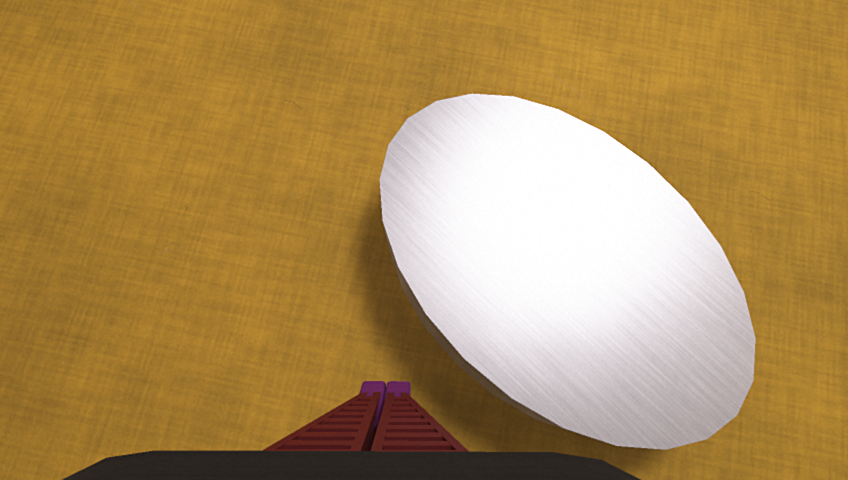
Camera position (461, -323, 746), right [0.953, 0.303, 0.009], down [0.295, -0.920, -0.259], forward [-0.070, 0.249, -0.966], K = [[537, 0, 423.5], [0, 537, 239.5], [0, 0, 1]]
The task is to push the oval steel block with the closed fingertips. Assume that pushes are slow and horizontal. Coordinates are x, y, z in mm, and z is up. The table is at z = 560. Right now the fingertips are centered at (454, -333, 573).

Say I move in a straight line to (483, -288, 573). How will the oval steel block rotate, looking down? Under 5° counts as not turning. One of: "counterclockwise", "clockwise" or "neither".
neither
